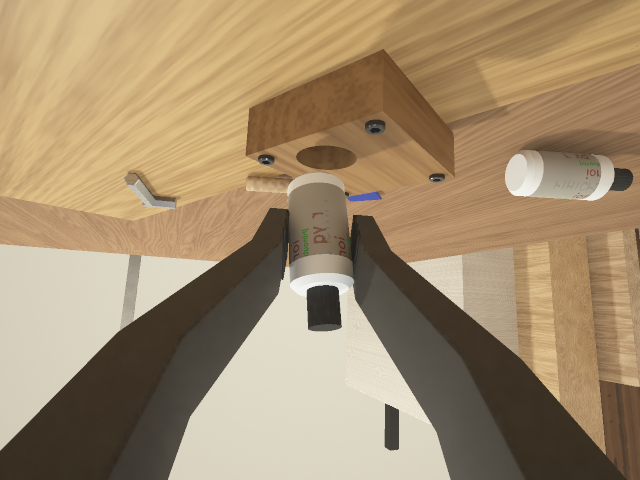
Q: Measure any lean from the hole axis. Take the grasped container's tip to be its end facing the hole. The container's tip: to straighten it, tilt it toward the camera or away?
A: Toward, by 15°.
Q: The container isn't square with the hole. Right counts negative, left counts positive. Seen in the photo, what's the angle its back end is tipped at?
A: -5°
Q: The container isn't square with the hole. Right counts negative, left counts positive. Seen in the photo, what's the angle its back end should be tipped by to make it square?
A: 5°
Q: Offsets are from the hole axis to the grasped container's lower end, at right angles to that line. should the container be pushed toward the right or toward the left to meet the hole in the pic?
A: toward the right
